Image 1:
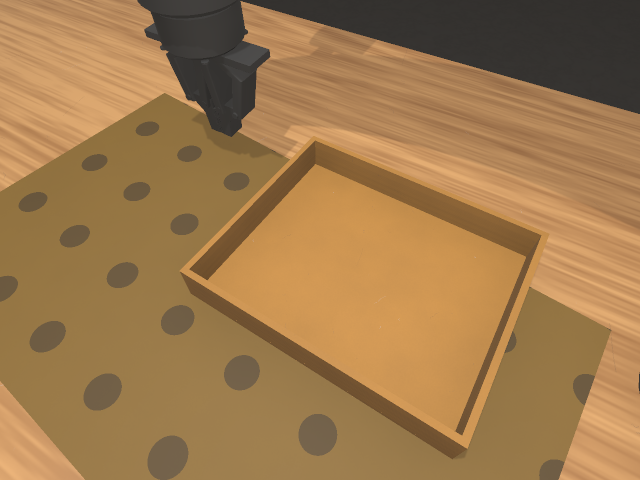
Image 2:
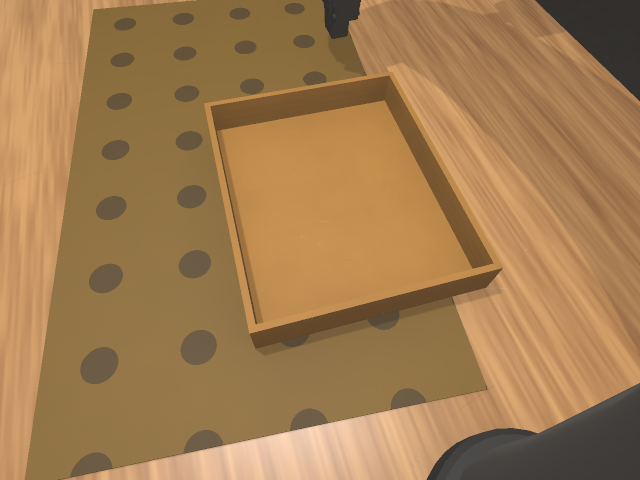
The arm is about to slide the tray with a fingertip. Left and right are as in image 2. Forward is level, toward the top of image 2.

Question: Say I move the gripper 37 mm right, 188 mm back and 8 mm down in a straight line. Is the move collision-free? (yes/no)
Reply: no
